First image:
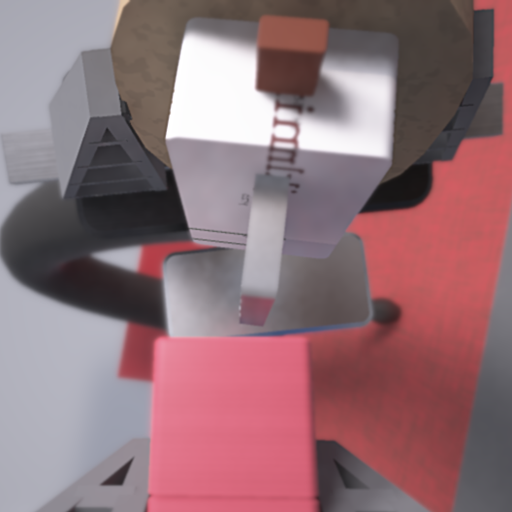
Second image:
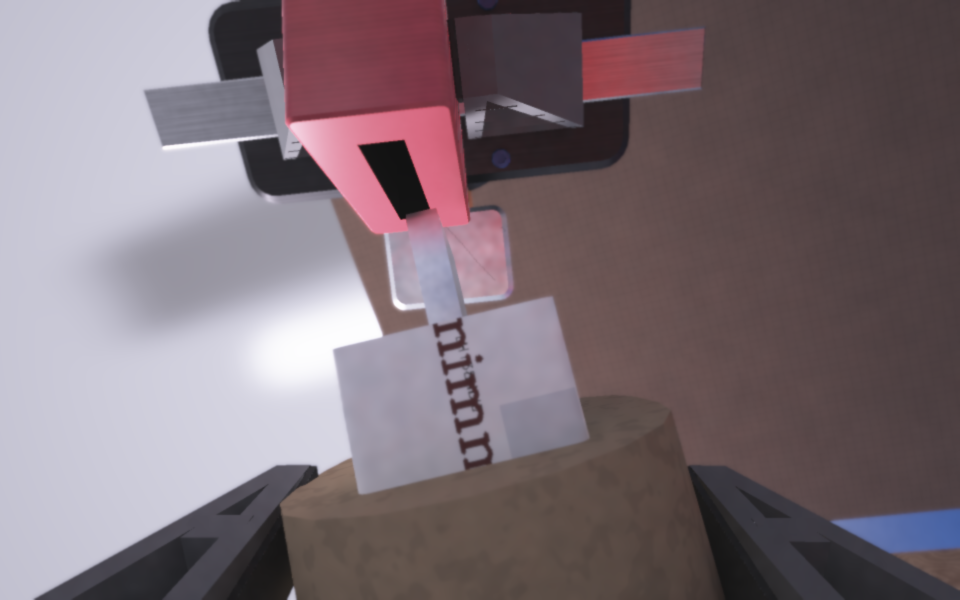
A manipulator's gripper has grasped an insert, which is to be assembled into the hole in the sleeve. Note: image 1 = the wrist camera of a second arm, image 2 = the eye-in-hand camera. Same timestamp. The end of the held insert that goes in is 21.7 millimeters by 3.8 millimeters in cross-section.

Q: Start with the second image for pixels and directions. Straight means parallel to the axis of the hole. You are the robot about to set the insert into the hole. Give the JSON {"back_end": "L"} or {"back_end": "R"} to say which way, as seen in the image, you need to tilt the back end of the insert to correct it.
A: {"back_end": "L"}
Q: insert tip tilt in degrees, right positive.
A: -8
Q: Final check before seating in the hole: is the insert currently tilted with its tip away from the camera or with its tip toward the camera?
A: It is tilted with its tip 2° toward the camera.
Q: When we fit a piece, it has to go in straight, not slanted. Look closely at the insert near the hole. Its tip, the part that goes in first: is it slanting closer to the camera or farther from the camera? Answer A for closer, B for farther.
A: A
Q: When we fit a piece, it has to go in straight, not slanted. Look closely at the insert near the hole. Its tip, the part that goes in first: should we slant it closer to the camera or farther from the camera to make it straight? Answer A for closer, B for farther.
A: B
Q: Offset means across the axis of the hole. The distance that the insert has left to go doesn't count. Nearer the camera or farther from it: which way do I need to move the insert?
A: Nearer the camera.
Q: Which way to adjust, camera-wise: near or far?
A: Near.
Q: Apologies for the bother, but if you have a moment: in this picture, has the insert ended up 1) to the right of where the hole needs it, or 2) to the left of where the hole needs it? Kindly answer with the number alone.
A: 1
